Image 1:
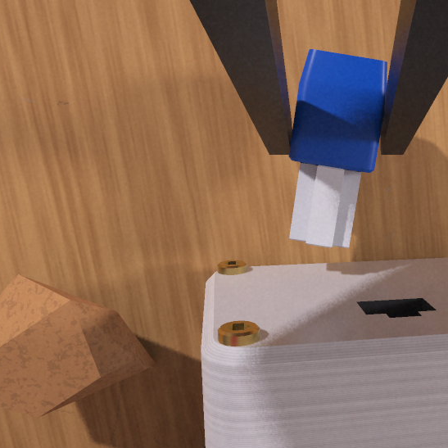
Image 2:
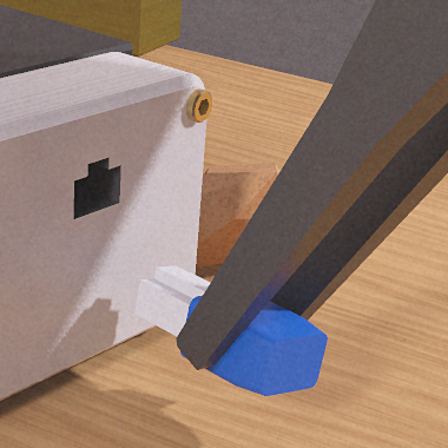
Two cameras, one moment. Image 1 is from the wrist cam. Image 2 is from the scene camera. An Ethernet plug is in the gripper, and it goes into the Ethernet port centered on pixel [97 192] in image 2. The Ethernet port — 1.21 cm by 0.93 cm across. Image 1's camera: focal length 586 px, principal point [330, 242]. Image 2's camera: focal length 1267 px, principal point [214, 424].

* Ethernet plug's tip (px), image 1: [319, 240]
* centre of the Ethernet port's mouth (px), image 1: [395, 306]
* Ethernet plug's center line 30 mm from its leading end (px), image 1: [343, 85]
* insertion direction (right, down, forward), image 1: [0.00, 0.98, 0.20]
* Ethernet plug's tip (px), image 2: [159, 293]
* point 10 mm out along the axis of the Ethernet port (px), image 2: [140, 208]
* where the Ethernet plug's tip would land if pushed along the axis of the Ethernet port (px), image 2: [129, 281]
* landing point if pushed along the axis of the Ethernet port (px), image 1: [319, 278]
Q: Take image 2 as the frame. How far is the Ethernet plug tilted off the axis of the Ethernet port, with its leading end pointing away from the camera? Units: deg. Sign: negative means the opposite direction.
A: 8
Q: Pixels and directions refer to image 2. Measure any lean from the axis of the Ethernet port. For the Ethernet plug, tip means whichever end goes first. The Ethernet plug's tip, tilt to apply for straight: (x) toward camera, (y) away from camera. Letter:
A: x
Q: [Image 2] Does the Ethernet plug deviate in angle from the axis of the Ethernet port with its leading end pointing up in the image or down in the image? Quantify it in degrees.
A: up, 4°
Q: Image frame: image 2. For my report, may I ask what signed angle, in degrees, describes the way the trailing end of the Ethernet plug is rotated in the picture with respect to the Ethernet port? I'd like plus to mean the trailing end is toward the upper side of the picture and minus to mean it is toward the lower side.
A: -4°
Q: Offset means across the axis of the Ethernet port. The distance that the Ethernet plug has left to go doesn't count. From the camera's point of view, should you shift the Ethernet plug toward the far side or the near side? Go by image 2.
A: The near side
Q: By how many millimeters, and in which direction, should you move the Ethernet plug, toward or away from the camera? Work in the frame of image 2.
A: 18 mm toward the camera
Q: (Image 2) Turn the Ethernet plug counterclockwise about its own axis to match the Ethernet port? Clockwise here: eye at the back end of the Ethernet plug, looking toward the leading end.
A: yes
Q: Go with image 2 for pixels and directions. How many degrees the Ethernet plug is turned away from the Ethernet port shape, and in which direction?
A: 11° clockwise
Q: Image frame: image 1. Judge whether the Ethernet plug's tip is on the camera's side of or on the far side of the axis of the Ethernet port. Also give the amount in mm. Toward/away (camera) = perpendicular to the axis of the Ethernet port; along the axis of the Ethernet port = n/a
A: far side, 17 mm
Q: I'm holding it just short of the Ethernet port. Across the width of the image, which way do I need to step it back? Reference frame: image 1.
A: To the right.
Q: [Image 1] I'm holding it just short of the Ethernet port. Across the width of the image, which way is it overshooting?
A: To the left.
